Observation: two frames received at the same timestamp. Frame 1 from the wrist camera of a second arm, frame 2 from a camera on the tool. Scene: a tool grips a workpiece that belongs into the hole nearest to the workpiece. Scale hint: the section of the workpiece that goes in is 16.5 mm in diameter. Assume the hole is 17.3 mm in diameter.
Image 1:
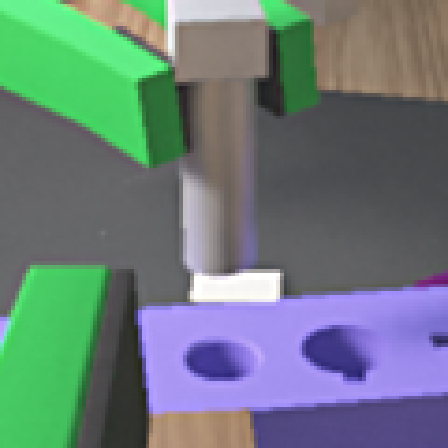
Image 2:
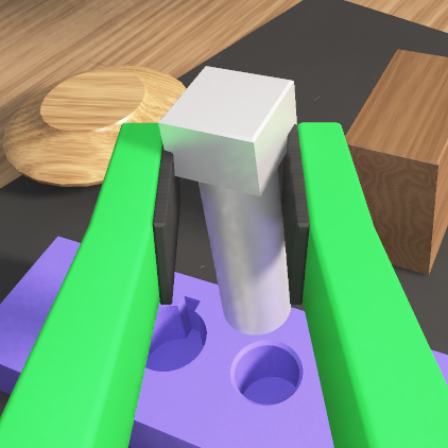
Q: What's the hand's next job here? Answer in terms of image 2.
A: It's lined up and straight, so push it straight in.
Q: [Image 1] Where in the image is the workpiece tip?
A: [220, 261]
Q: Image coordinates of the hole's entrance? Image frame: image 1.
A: [222, 358]
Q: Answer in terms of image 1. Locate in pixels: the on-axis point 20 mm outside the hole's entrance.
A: [221, 287]
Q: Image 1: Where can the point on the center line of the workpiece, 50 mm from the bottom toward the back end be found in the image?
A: [216, 58]
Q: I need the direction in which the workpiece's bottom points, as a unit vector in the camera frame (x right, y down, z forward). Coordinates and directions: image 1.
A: [-0.02, 0.87, 0.50]
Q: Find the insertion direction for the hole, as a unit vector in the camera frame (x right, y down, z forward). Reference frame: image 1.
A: [-0.03, 0.86, 0.50]
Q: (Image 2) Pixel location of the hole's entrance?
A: [266, 371]
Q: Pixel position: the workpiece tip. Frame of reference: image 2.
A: [257, 307]
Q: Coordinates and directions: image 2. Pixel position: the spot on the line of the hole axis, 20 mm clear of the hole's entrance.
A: [259, 325]
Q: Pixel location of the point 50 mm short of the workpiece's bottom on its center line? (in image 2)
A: [234, 150]
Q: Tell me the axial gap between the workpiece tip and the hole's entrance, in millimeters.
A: 27 mm
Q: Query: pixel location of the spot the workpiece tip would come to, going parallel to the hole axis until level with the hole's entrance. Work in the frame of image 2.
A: [266, 371]
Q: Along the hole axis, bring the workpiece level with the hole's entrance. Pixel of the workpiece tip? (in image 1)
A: [222, 358]
